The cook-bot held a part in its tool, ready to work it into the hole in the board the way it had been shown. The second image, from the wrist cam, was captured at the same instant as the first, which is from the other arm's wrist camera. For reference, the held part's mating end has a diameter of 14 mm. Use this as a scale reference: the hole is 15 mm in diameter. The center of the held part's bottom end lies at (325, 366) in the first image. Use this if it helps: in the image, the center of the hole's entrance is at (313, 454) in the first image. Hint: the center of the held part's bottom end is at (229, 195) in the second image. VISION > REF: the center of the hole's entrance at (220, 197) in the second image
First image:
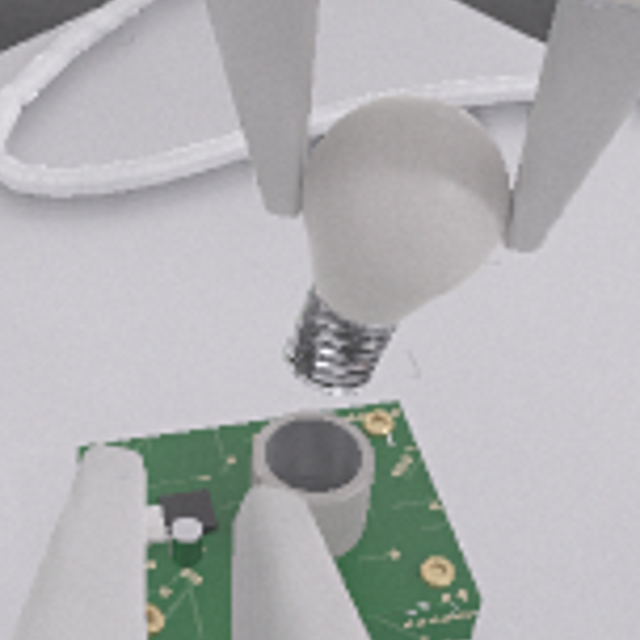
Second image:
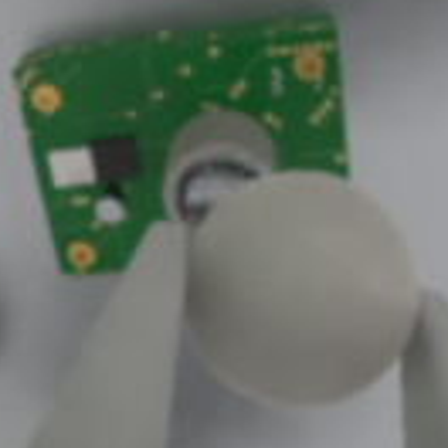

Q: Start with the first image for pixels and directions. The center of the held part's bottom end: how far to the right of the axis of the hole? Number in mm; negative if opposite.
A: 0

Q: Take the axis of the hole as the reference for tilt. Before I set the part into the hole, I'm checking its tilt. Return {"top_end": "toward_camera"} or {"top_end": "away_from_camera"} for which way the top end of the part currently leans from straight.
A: {"top_end": "away_from_camera"}

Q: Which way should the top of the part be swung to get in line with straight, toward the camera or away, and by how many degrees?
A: Toward the camera, 8°

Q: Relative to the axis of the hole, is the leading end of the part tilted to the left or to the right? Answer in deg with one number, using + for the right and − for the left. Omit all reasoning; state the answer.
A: -15

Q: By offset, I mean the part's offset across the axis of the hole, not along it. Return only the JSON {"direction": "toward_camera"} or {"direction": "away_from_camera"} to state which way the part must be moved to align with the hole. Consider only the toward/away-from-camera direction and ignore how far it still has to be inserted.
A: {"direction": "toward_camera"}

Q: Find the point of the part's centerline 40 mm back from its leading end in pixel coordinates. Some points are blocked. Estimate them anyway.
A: (431, 141)

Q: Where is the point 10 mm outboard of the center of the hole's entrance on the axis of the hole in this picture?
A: (318, 410)

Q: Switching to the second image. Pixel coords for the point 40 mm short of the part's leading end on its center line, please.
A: (328, 327)

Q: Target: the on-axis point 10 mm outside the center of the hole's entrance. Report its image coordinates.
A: (218, 226)

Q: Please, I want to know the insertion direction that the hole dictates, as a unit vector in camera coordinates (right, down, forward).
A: [-0.05, -0.44, 0.90]

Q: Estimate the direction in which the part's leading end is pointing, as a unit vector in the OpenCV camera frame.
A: [-0.34, -0.36, 0.87]

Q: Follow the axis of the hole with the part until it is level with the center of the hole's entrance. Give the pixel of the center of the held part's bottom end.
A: (230, 160)

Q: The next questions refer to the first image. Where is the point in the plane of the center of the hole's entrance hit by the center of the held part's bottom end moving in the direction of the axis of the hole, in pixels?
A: (318, 422)
